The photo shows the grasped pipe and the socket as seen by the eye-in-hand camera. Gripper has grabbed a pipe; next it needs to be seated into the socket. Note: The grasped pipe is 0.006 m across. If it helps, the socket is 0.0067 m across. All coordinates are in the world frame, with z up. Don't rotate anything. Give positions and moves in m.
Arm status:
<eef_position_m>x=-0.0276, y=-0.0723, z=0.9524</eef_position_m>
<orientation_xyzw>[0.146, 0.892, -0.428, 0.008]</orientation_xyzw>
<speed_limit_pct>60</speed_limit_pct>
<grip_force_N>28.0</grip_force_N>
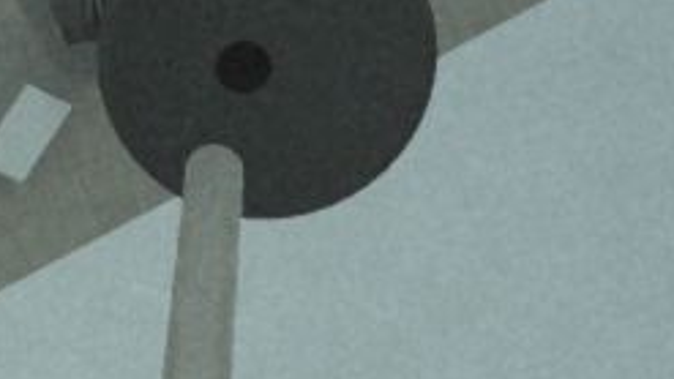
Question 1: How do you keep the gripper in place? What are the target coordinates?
x=-0.0276, y=-0.0723, z=0.9524
